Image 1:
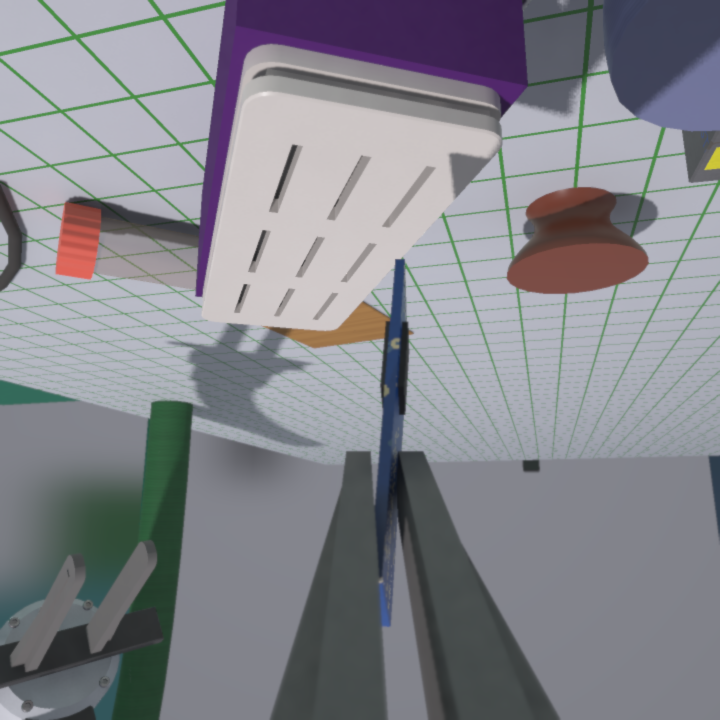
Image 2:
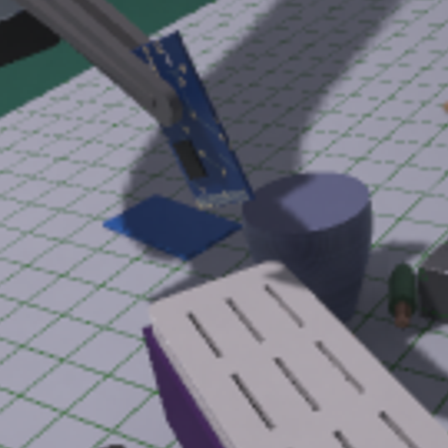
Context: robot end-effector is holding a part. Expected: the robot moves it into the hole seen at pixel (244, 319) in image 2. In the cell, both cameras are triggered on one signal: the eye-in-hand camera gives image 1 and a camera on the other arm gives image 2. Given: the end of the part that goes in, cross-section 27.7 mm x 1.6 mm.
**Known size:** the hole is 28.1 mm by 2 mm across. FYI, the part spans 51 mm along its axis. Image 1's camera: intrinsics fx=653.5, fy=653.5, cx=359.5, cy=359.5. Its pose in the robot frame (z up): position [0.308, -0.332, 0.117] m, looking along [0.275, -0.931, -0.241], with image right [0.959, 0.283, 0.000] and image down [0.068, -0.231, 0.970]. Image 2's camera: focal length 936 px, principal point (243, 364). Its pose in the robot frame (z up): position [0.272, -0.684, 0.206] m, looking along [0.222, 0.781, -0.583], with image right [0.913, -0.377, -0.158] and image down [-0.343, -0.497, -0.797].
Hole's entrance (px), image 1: (346, 191)
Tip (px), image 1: (402, 310)
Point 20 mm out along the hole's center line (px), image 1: (346, 280)
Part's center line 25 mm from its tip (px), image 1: (393, 436)
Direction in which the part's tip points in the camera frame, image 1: [0.09, -0.83, 0.54]
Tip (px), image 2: (227, 203)
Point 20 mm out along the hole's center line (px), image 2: (233, 263)
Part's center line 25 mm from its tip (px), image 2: (190, 127)
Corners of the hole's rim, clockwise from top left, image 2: (224, 300), (230, 297), (265, 340), (259, 342)
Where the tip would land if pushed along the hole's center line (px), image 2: (243, 290)
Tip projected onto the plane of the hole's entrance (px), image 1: (399, 156)

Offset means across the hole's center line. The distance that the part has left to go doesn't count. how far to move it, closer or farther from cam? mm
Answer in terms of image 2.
closer, 17 mm

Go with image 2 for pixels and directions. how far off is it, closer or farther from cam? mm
farther, 17 mm

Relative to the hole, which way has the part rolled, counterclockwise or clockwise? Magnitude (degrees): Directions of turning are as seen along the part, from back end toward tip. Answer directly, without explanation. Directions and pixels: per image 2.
Counterclockwise, 22 degrees

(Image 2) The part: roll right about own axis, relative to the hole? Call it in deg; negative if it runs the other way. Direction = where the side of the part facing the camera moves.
22

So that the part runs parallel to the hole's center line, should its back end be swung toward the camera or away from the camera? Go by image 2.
Toward

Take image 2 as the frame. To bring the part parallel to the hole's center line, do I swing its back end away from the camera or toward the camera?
Toward

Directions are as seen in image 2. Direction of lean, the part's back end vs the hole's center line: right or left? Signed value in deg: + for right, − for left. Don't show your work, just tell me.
-15

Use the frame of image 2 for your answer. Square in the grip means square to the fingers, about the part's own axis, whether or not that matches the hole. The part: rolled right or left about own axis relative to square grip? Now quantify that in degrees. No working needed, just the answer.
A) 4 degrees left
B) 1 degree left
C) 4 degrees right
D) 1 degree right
C

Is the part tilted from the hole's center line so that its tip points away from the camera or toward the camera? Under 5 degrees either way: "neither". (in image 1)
Away

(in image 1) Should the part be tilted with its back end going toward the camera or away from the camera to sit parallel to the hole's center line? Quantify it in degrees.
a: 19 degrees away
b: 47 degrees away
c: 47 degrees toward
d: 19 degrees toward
a

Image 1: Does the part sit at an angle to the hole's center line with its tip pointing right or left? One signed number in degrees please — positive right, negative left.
5
